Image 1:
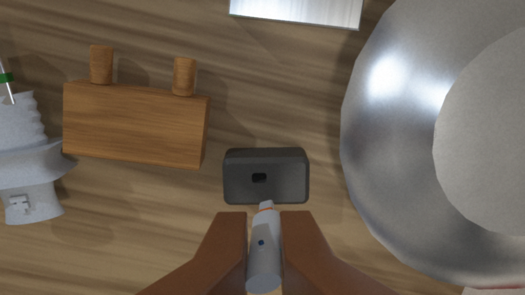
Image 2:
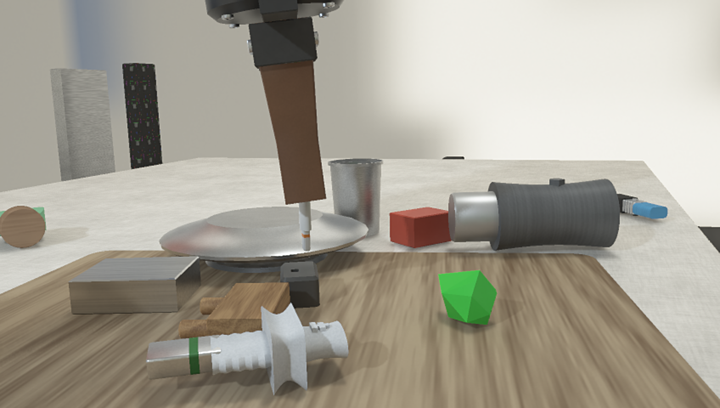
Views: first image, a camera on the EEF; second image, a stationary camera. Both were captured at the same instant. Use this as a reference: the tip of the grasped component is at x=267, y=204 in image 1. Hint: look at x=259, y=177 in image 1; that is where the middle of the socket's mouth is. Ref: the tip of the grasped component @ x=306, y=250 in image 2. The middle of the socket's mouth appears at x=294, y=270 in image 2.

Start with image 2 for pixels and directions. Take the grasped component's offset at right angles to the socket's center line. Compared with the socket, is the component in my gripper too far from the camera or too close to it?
It's too far from the camera.
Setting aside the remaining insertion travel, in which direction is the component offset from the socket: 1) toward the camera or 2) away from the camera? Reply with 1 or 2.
2
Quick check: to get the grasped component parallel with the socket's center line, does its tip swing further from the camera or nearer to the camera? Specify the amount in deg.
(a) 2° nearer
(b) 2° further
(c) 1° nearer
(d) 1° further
a
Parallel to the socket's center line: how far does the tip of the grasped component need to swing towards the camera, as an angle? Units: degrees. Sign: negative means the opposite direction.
2
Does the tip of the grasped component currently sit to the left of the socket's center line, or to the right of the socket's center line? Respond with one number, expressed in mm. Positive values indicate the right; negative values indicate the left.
5.9
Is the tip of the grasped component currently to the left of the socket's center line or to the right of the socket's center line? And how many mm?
5.9 mm right
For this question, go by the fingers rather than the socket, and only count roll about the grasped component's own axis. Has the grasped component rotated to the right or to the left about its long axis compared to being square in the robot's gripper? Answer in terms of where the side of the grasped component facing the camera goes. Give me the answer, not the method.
Right
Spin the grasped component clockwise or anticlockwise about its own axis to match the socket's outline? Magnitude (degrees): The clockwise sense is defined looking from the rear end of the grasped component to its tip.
17° clockwise
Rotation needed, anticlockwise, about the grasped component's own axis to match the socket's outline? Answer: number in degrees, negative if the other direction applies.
-17
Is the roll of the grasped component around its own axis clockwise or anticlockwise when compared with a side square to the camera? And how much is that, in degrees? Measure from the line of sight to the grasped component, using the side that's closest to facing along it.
Can't tell exactly from this view: probably between 17° clockwise and 33° anticlockwise. A closer look or another angle would help.
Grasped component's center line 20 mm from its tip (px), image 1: x=265, y=232
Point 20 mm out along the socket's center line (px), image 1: x=259, y=200
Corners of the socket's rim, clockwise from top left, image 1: x=251, y=172, x=266, y=172, x=266, y=182, x=251, y=183
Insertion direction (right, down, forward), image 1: [0.00, -0.27, 0.96]
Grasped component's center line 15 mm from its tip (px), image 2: x=305, y=219
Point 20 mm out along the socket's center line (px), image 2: x=293, y=229
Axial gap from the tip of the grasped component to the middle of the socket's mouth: 9.0 mm
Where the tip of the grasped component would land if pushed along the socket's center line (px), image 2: x=307, y=268
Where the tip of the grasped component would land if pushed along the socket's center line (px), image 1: x=266, y=193
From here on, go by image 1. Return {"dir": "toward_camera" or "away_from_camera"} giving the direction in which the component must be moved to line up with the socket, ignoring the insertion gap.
{"dir": "toward_camera"}
